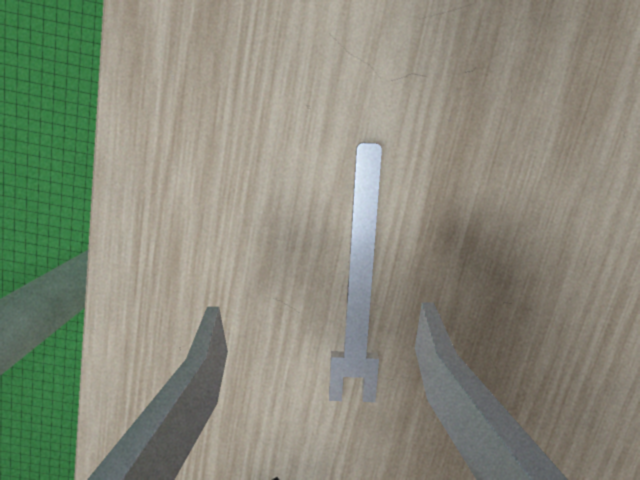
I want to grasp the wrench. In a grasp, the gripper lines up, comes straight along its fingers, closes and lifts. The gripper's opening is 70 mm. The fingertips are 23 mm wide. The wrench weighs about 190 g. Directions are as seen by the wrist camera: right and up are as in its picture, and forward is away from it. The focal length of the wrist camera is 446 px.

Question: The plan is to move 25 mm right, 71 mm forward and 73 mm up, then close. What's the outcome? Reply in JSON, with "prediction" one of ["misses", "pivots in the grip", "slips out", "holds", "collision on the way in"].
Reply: {"prediction": "misses"}
